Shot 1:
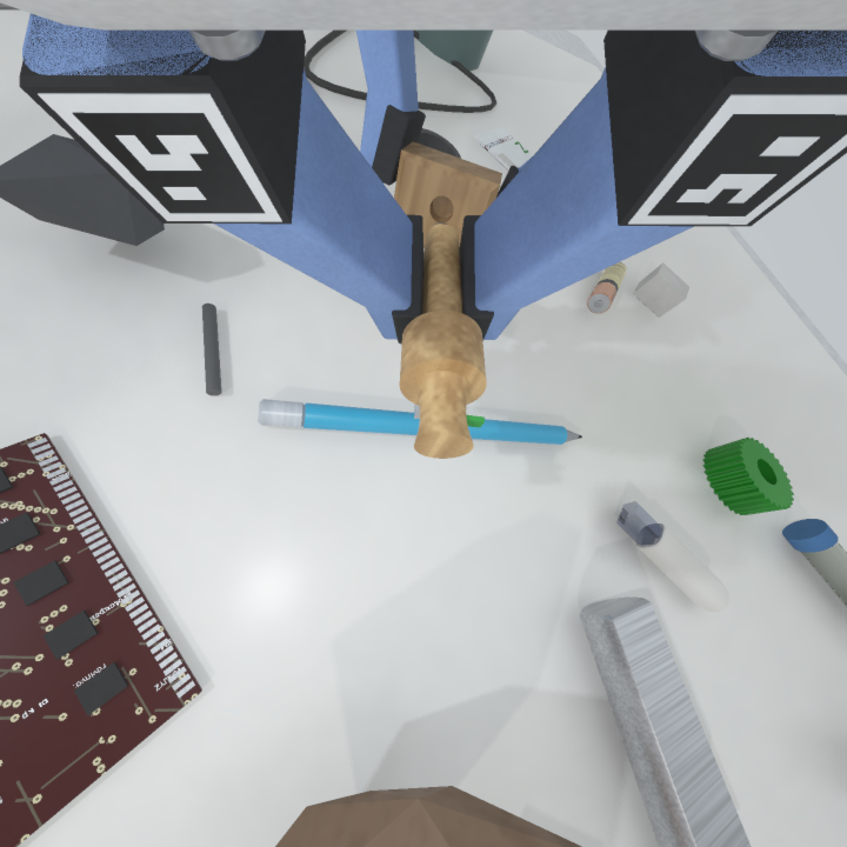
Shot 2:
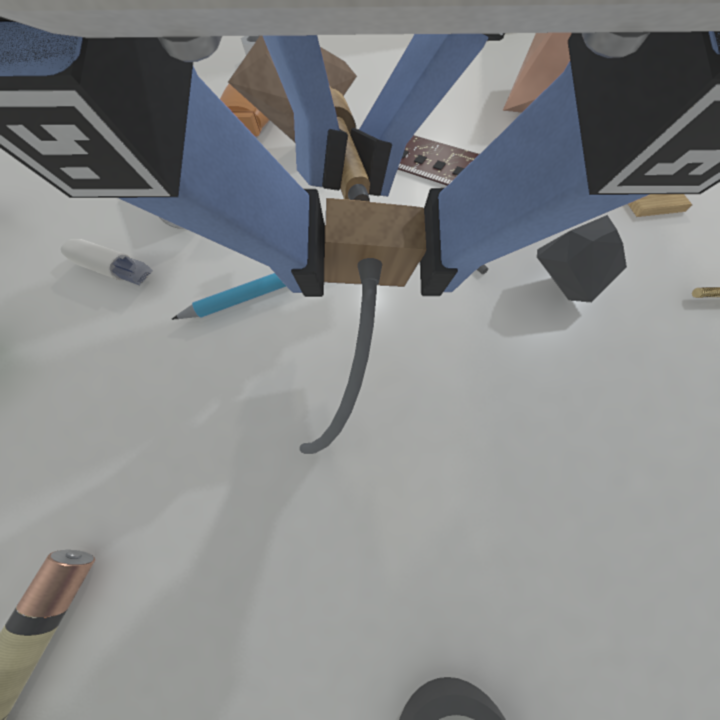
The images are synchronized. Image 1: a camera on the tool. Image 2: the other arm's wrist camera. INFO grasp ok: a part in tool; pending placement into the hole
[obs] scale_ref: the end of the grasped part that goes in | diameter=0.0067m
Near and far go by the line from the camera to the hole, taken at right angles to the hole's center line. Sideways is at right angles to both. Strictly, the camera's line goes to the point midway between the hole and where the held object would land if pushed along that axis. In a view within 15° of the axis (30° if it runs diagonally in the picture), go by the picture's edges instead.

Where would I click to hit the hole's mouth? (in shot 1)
(441, 209)
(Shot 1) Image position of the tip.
(440, 233)
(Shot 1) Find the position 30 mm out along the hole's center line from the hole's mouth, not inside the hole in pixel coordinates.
(421, 248)
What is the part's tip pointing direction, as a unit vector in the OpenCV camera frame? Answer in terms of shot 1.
[0.02, -0.88, 0.48]
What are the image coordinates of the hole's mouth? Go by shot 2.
(368, 220)
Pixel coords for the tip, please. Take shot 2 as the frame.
(360, 202)
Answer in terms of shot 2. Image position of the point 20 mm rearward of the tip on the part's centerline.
(346, 165)
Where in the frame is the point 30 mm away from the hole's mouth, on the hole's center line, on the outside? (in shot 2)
(367, 146)
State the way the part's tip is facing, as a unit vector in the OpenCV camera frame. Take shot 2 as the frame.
[0.26, 0.89, -0.38]
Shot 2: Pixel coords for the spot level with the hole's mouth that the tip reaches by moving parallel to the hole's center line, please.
(361, 226)
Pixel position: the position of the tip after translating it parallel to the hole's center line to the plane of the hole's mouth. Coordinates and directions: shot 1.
(445, 222)
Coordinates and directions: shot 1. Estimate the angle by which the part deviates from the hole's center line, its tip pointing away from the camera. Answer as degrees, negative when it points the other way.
-9
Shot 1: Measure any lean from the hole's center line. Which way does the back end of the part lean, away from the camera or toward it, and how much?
Away from the camera, 9 degrees.
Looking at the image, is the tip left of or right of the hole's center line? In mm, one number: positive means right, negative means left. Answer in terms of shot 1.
2.7
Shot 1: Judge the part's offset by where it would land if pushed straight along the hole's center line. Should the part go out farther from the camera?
No
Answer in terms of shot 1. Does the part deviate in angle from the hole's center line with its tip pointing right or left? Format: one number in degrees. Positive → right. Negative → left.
-15
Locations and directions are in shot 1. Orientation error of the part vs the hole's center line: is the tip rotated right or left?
left
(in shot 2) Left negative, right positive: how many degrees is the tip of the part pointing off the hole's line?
15°
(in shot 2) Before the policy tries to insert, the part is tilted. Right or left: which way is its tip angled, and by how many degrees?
Right, 15 degrees
